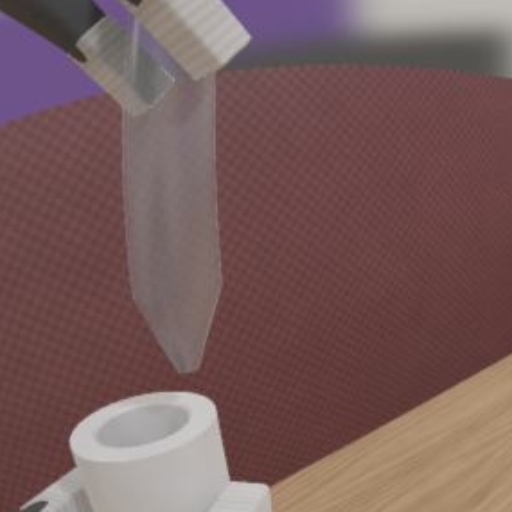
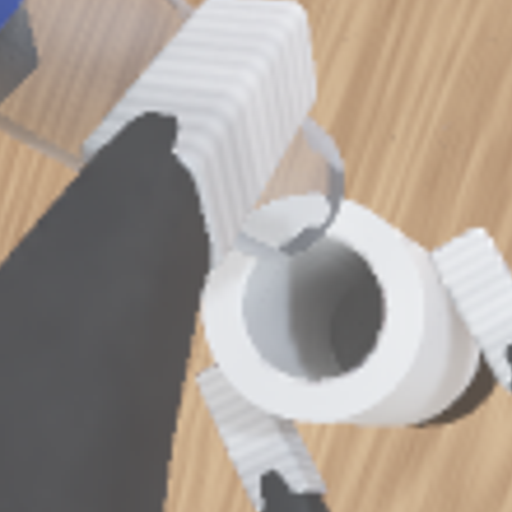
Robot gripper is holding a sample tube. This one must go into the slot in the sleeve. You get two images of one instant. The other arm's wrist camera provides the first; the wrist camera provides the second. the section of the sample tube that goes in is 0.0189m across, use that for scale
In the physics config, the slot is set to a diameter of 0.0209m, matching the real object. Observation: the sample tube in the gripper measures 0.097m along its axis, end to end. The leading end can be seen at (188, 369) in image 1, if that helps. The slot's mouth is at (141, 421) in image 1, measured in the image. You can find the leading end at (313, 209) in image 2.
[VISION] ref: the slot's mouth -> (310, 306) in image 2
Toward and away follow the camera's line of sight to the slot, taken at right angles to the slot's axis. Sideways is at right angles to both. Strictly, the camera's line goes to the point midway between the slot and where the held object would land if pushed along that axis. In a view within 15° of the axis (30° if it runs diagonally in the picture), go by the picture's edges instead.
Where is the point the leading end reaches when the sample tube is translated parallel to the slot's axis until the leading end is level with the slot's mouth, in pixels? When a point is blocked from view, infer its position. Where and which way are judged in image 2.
(330, 220)
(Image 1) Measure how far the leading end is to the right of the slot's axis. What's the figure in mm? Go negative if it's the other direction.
12.3
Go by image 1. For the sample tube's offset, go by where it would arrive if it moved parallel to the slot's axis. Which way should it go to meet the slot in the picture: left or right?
Left
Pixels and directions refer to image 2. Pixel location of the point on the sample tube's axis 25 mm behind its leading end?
(248, 167)
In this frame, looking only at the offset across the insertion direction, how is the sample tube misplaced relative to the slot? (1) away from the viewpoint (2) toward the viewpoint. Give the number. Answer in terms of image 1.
1
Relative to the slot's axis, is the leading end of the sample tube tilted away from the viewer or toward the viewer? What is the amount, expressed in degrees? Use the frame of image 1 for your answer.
0.0°
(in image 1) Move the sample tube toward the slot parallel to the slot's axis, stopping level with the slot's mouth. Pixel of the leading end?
(194, 403)
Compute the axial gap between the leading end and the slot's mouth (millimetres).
8.0
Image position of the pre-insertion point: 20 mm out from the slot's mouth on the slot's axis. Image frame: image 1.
(122, 328)
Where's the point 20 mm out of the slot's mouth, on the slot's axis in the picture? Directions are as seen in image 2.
(260, 288)
